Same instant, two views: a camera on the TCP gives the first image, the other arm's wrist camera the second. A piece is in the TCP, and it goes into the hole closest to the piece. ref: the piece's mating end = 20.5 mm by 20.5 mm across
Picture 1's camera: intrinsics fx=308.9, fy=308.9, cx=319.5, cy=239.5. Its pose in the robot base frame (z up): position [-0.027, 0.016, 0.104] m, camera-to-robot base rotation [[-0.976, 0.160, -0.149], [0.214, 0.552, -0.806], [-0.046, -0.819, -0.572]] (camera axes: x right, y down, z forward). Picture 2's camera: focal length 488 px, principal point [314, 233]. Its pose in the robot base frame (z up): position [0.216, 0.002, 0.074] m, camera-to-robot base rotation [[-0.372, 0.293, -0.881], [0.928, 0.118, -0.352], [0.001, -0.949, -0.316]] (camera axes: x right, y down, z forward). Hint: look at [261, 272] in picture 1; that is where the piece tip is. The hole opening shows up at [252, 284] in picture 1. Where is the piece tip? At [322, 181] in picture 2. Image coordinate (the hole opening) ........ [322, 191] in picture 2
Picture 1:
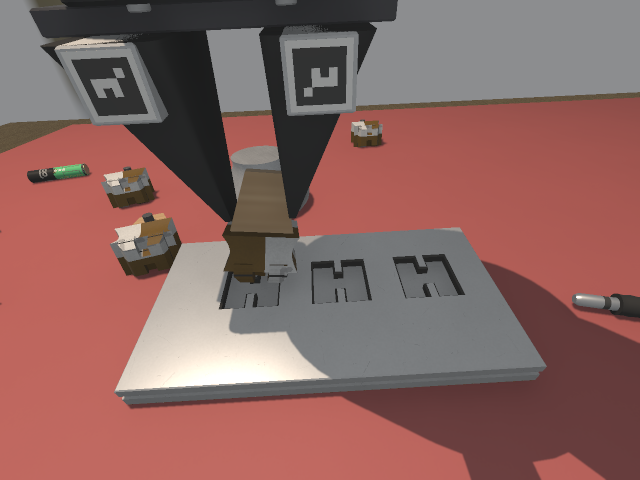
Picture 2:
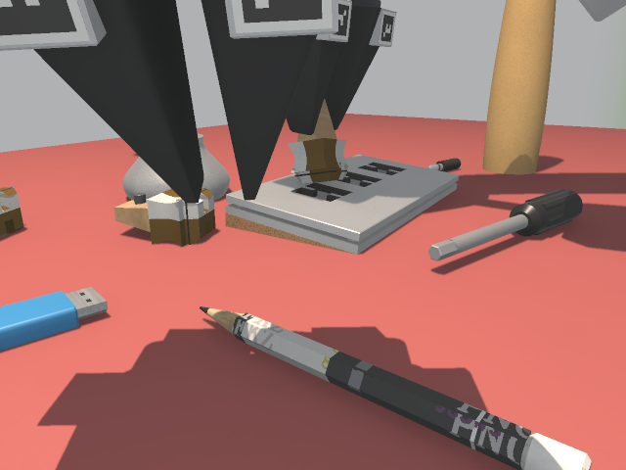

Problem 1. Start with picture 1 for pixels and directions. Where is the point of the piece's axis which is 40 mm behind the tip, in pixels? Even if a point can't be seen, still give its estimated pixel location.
[263, 179]
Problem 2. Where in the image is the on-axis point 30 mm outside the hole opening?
[237, 229]
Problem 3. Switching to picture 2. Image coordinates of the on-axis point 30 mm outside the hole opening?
[327, 133]
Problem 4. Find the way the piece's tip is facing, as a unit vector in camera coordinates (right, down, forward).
[0.11, 0.99, 0.08]
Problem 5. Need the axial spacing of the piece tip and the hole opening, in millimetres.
3.9 mm
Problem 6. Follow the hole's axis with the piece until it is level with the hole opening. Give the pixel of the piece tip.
[321, 188]
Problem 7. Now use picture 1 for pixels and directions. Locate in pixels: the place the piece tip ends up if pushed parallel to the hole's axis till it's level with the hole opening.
[263, 279]
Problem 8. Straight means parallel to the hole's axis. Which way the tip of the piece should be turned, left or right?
It should be turned to the right.
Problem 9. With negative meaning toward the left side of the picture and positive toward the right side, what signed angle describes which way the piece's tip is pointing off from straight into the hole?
-13°
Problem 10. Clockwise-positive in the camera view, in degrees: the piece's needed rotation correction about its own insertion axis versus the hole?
4°
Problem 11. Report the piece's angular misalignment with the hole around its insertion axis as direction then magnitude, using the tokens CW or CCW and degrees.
CCW 4
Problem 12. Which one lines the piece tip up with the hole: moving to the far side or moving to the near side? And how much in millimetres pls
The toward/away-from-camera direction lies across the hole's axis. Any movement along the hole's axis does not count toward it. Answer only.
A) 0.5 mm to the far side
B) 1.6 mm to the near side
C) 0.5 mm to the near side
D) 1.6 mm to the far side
B
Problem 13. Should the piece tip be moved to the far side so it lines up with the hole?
No
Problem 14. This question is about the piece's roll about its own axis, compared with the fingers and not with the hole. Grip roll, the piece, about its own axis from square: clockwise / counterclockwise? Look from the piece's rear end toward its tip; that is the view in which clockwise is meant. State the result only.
Counterclockwise
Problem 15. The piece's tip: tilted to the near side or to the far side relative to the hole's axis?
Near side
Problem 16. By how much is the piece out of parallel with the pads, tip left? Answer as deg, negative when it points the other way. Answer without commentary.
+8
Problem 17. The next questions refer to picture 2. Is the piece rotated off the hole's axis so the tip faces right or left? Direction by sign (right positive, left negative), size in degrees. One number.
+11
